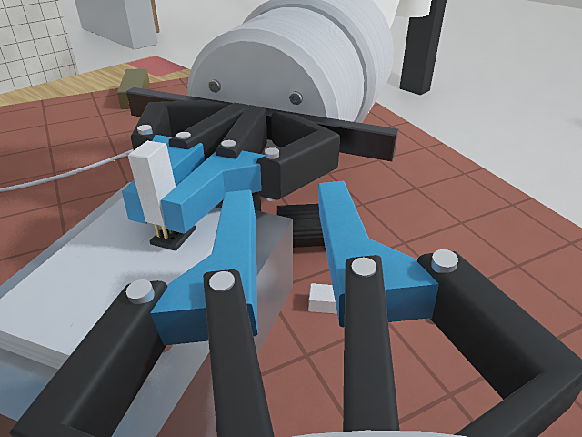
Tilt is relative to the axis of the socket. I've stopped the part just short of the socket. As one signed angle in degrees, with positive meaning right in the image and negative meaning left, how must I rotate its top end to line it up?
2°

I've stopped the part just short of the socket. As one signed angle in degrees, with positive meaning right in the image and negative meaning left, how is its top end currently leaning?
-2°

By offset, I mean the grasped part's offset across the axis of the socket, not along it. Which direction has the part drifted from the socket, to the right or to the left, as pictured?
It has drifted to the left.

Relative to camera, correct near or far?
Far

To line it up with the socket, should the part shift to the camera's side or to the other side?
the other side

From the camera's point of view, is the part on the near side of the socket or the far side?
The near side.
